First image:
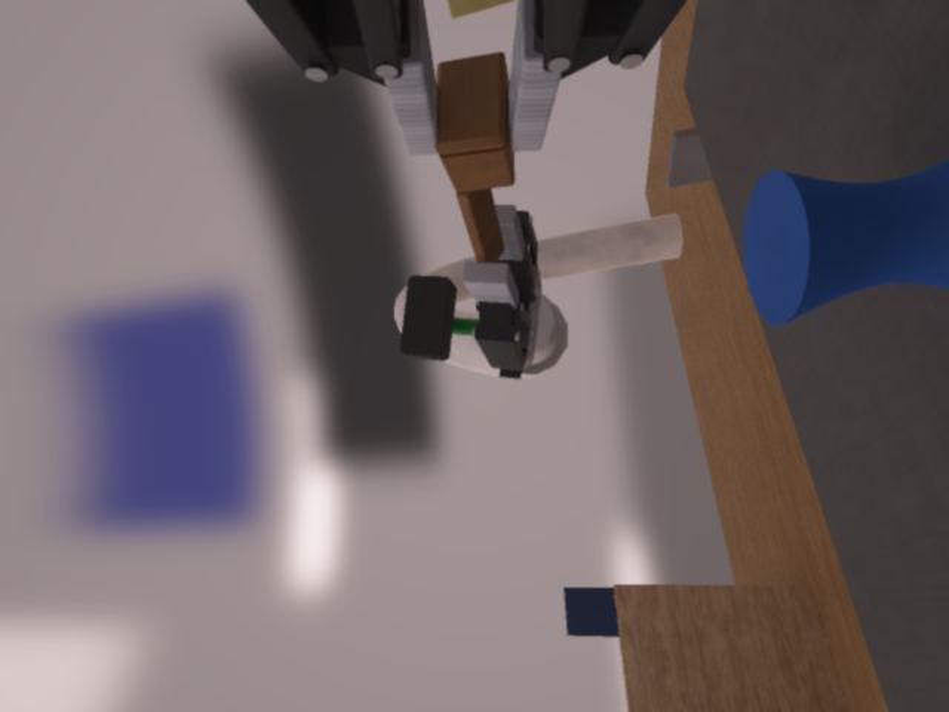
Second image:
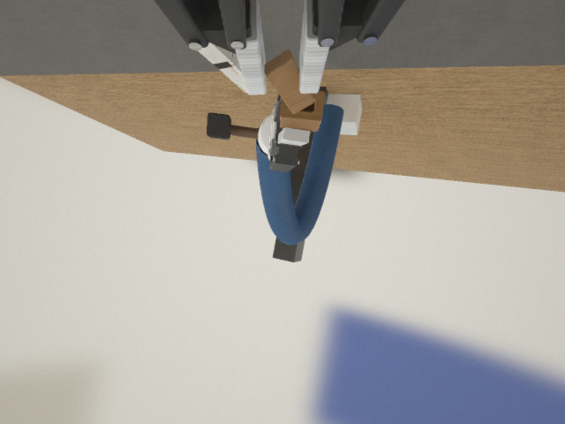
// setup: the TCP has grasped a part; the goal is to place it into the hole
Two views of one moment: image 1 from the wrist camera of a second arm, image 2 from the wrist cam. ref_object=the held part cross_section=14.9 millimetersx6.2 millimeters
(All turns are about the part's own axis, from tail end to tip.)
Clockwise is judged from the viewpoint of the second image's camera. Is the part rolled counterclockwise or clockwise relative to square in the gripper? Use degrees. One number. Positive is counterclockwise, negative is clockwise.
21
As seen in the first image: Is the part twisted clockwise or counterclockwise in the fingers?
clockwise
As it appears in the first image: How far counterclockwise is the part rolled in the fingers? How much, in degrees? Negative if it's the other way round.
-21
